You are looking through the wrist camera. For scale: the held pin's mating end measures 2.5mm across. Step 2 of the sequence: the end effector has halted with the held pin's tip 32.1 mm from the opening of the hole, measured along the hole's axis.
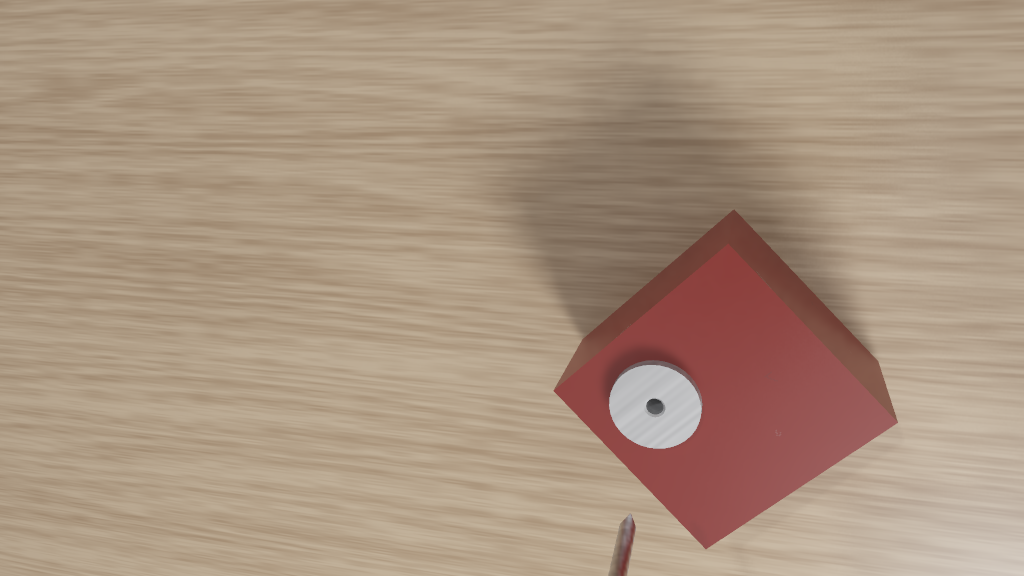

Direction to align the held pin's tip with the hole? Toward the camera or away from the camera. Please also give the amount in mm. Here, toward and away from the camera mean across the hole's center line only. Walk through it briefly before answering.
Tip at x=630, y=514, hole at x=654, y=407
Gap along the axis ≈ 32.1 mm
Pushed straight in, it lands at x=655, y=422
Its miss has a component of 14.2 px away from the camera
Scale that way ≈ 4.77 px/mm
Offset = 14.2 / 4.77 = 3.0 mm
=> toward, 3.0 mm
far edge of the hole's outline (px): x=652, y=414
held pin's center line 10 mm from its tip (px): x=622, y=551
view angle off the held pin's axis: 31 degrees
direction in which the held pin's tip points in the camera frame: [0.24, -0.27, 0.93]
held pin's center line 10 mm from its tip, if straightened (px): x=620, y=552
